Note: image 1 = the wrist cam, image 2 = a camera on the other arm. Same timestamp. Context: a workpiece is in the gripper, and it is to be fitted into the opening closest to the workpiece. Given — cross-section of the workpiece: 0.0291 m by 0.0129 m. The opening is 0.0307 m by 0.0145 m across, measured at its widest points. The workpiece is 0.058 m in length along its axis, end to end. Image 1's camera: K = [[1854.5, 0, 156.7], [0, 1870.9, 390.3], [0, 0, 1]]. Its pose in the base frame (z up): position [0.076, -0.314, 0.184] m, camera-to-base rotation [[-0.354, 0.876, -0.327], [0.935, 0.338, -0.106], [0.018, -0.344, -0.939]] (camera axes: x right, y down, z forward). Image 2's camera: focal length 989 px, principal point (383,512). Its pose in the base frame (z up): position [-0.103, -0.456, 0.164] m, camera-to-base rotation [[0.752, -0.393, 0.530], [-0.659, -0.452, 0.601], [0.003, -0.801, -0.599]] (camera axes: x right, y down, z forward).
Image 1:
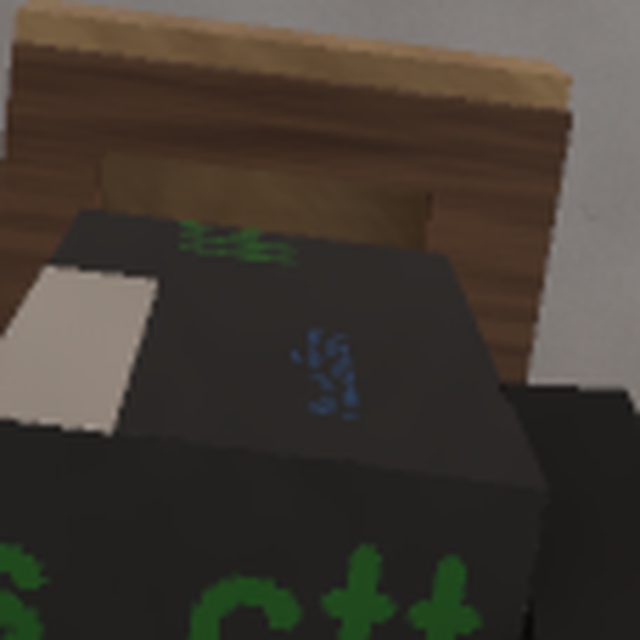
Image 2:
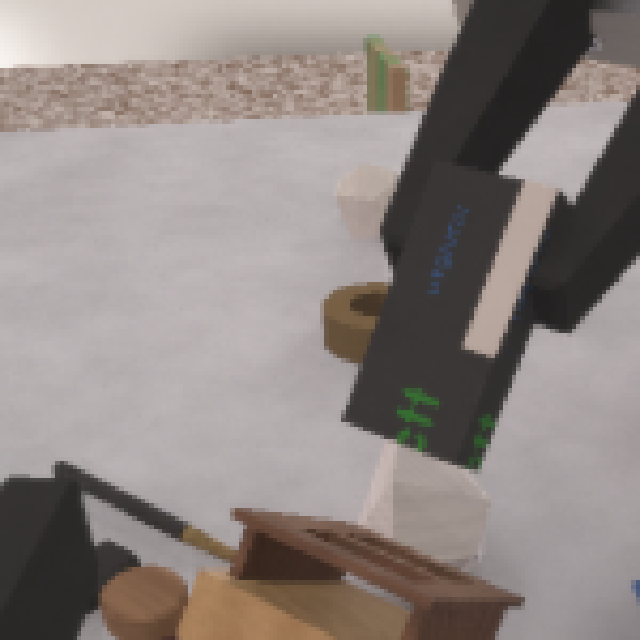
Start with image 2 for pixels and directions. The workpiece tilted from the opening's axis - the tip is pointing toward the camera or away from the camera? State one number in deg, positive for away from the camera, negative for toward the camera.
0

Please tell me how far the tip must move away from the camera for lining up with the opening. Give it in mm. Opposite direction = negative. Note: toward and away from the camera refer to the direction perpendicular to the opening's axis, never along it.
0.0

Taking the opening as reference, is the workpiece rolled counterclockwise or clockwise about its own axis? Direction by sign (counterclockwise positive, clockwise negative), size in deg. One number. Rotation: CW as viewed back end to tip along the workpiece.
0

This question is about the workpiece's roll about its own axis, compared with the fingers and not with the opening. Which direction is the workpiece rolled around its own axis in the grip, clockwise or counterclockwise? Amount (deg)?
clockwise, 4°

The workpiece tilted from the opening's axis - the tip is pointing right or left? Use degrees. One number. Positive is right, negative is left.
0

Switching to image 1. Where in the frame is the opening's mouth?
(256,248)

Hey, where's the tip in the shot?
(252,310)

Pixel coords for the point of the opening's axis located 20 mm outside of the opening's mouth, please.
(254,296)

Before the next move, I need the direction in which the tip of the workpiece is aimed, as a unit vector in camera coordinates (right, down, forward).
[0.06, -0.26, 0.96]

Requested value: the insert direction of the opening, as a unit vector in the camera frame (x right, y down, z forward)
[0.06, -0.27, 0.96]

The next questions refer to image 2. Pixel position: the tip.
(409,446)

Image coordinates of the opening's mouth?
(369,555)

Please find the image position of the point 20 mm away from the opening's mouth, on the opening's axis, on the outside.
(400,469)

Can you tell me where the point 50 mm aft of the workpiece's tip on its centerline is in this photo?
(491,223)

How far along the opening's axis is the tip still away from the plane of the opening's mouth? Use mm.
25.2 mm

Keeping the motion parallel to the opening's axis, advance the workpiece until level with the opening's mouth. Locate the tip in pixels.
(369,555)

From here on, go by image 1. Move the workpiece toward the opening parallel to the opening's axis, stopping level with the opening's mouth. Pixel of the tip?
(255,248)
